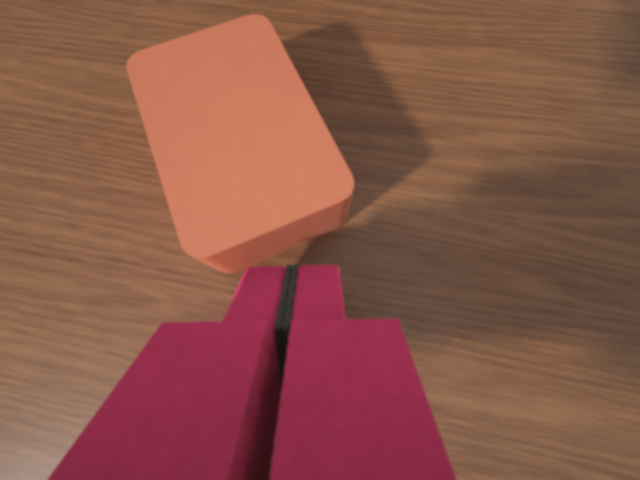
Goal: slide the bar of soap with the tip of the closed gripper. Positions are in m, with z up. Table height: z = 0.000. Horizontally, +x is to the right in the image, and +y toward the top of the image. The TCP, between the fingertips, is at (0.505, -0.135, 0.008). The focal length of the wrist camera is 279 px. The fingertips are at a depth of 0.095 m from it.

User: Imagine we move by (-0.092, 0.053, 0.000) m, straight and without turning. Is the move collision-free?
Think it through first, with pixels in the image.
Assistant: Path of the gripper's tip: (294, 294) to (69, 159)
Height above the table: 0.008 m to 0.008 m
After 0.007 m, a finger hits the bar of soap at (228, 257).
Answer: No.

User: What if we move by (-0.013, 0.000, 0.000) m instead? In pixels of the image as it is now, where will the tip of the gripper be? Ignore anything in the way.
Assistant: (256, 292)

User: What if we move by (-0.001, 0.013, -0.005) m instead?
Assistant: (295, 260)
